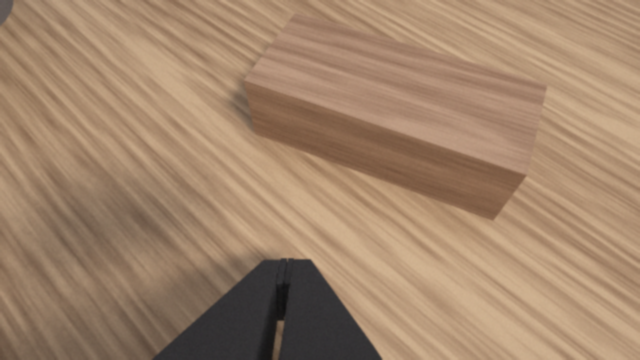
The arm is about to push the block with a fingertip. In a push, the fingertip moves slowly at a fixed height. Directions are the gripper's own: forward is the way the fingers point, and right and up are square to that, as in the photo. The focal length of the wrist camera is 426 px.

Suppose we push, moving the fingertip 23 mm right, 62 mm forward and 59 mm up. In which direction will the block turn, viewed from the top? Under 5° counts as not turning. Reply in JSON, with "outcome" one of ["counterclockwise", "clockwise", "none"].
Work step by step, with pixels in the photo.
The push goes from (288, 275) to (347, 80).
In the photo, it goes mostly up.
The center of mass is at (389, 110). Projected to the push's height, it's at (390, 103).
The push's line passes left of the center of mass.
Pushing up, left of the center of mass, turns it clockwise.
Answer: {"outcome": "clockwise"}
